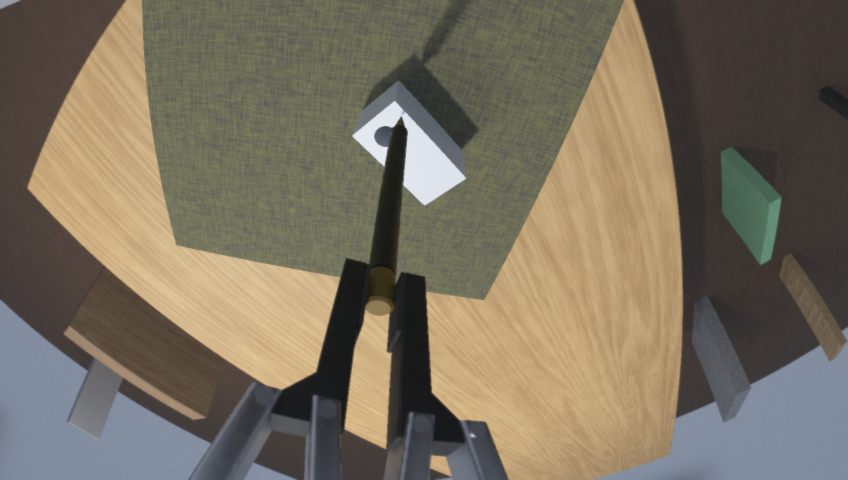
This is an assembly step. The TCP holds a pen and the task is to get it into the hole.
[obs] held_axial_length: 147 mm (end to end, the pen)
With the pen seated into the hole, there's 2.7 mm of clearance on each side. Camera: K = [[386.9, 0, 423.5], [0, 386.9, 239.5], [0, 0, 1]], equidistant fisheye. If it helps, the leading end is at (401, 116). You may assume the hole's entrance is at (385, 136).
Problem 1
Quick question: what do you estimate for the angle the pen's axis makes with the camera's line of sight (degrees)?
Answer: 24°
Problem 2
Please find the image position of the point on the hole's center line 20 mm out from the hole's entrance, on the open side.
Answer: (383, 151)
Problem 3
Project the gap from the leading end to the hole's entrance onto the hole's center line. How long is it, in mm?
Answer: 2.0 mm
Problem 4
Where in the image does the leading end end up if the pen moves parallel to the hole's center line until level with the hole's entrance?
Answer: (401, 115)
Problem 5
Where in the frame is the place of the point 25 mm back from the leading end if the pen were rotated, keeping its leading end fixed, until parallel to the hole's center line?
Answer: (398, 134)
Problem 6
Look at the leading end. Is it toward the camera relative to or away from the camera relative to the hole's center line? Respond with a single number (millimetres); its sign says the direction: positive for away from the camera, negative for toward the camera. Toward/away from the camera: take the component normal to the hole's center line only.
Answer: -16.6
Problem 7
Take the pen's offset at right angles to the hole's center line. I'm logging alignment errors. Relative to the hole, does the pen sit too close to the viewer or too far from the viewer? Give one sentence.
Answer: It sits too close to the viewer.
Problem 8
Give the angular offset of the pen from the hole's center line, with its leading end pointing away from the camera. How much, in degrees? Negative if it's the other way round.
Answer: 0
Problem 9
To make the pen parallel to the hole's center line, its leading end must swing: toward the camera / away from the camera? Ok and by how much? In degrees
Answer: 0°
